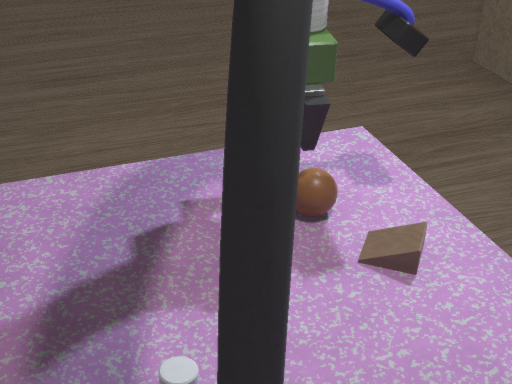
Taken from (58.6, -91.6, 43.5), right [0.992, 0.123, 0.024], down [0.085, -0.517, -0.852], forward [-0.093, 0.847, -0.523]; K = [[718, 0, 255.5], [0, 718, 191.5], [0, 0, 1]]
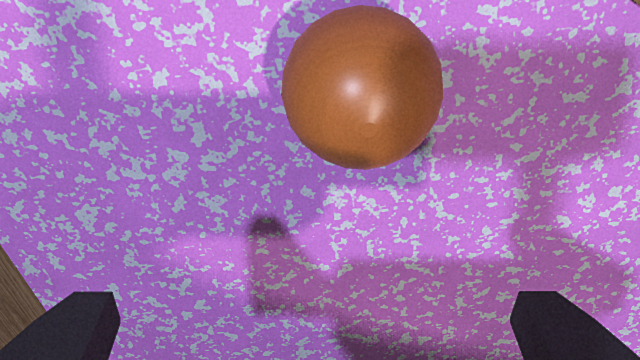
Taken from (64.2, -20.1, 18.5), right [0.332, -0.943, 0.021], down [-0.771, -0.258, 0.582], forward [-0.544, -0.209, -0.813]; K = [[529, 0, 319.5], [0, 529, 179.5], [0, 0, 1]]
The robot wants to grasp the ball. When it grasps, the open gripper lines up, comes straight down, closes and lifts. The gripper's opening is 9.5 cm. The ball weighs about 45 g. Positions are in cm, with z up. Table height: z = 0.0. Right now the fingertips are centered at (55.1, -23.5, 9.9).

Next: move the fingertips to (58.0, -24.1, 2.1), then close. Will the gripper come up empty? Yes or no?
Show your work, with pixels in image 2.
Open fingertips: (214, 68) and (500, 71)
Their height above the table: 2.1 cm
Way in: clear.
The fingers overlap it by 3.1 cm from their tips.
Width at the pads: 5.2 cm
Once gripped, the pads press on it head-on.
Weight: about 45 g
Center of mass: (361, 89), 0.5 cm horizontally from the middle of where it's gripped
The pads can hold that.
Answer: No

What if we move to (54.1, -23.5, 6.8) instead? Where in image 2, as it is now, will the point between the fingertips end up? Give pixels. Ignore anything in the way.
(305, 243)

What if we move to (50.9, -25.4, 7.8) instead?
(329, 347)
